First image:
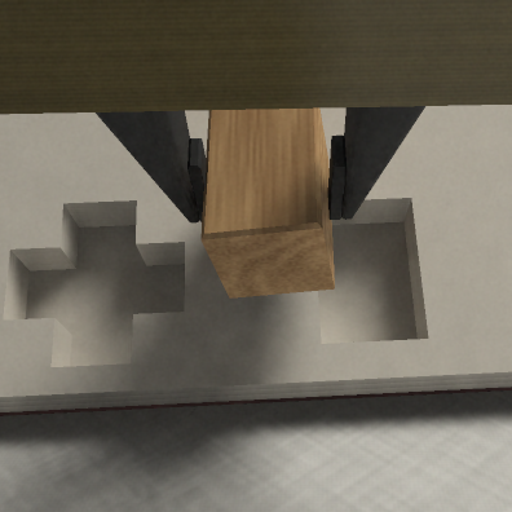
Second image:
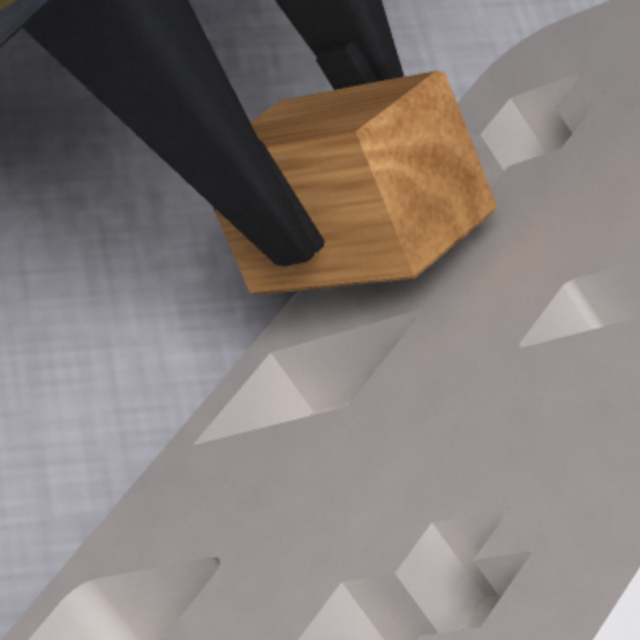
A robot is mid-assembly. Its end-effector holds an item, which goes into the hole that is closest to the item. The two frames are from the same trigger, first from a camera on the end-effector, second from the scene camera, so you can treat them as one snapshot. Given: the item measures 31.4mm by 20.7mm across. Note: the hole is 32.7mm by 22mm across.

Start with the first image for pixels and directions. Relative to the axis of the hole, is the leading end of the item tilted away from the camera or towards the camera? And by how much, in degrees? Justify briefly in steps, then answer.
Leading end at [282, 229]
20 mm back along its center line: [263, 165]
If it were straight, that would be at [279, 177]
The difference has a component of 11.8 px away from the camera
At about 4.88 px/mm, that's 11.8 / 4.88 = 2.4 mm
Its rear end leans asin(2.4 / 20) = 7° that way, so its leading end points towards the camera
Final answer: towards, 7 degrees
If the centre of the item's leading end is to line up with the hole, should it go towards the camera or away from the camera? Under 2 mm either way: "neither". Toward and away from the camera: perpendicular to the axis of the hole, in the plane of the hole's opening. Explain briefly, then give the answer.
The first image: leading end at [282, 229], hole at [368, 267]
The second image: leading end at [373, 255], hole at [306, 377]
Let g be the gap along the axis, d the offset away from the first image's camera, and s the offset to the right in the first image
s ≈ -18.7 mm
In the first image it looks 3.6 mm out along the axis: 0.41 g + 0.9 d + 0.14 s = 3.6
In the second image it looks 8.7 mm out along the axis: 0.95 g - 0.27 d - 0.17 s = 8.7
Solving: g = 6.9 mm, d = 3.8 mm
Final answer: towards
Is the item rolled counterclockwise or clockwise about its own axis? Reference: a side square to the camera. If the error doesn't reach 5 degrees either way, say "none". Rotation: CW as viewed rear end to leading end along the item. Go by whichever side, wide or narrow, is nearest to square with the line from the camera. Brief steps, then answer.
Across its leading end, its midline runs from [236, 233] to [328, 224]
Square to the camera, that would run from [237, 242] to [327, 215]
So it's rolled about 13° clockwise
Final answer: clockwise
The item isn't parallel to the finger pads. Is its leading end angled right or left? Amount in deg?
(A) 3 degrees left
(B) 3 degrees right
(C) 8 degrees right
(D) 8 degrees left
C
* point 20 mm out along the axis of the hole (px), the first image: [378, 224]
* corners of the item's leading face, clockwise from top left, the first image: [238, 176], [326, 166], [331, 288], [234, 296]
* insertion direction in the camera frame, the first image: [-0.01, 0.34, 0.94]
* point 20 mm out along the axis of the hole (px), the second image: [227, 267]
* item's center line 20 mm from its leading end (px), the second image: [321, 128]
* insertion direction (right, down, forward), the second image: [0.58, 0.76, 0.30]
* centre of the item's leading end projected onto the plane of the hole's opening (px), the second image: [399, 293]
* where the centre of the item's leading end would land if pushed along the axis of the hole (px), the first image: [282, 243]
